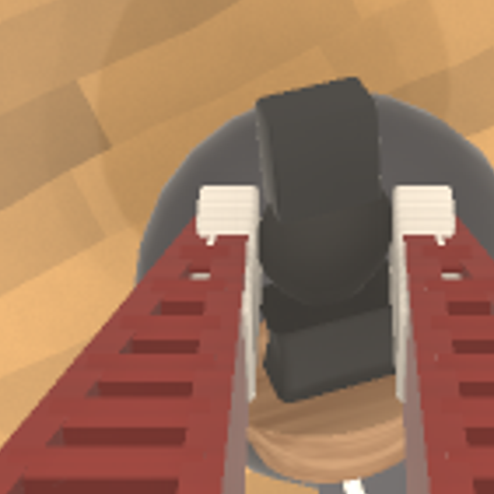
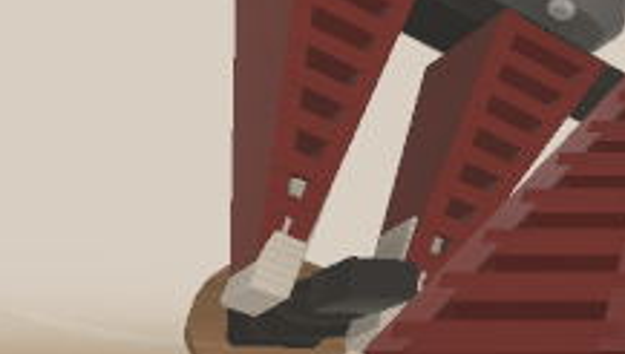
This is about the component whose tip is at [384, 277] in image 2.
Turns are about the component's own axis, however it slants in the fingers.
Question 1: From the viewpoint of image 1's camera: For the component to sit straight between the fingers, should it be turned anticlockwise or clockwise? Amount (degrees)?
19° clockwise
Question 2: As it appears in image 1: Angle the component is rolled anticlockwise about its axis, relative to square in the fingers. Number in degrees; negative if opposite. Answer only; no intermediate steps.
19
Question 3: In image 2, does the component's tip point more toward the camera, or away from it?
toward
